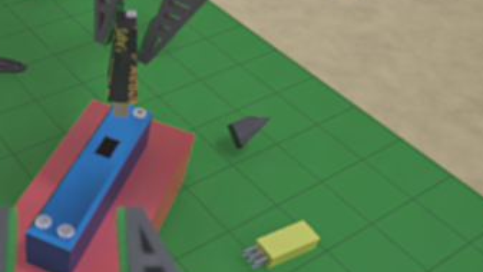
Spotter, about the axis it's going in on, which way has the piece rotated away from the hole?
Counterclockwise

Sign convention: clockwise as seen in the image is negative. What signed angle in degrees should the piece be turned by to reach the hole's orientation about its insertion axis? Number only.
-24.0

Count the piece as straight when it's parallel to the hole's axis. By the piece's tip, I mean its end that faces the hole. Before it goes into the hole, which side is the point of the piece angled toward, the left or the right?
It's angled toward the right.

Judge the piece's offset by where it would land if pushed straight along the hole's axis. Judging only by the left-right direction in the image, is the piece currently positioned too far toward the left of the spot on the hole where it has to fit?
No

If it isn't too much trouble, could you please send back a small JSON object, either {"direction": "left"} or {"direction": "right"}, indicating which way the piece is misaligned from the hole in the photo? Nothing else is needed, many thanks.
{"direction": "right"}

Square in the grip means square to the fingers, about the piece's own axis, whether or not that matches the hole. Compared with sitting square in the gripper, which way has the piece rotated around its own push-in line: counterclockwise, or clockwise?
It has rotated counterclockwise, by 25.5 degrees.

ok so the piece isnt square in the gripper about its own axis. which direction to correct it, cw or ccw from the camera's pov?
cw
